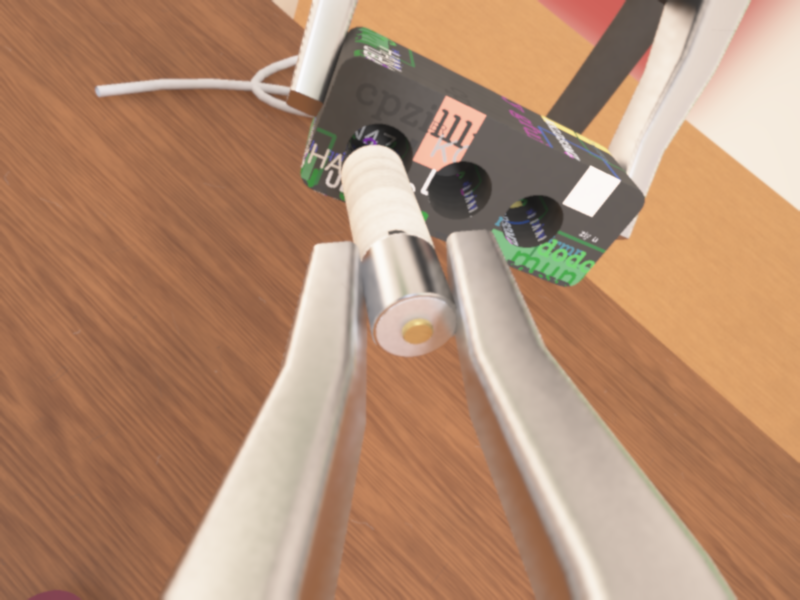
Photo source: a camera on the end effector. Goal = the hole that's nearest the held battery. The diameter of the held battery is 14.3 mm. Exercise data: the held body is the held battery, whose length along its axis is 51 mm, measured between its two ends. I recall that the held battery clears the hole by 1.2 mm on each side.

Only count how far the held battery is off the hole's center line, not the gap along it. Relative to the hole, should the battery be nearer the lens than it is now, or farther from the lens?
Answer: Farther
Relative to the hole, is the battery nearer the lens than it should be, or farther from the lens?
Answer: Nearer
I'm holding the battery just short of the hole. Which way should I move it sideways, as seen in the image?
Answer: Right.
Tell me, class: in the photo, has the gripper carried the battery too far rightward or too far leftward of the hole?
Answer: It has carried it too far leftward.
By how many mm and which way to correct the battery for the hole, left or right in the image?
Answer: 1.6 mm right
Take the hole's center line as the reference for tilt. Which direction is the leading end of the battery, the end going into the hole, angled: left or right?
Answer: left
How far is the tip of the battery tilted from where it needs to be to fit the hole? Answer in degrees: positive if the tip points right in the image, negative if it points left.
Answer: -8°
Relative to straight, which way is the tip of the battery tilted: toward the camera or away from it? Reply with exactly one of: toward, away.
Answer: toward
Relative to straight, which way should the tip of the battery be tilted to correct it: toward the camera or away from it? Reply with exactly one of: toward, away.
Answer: away
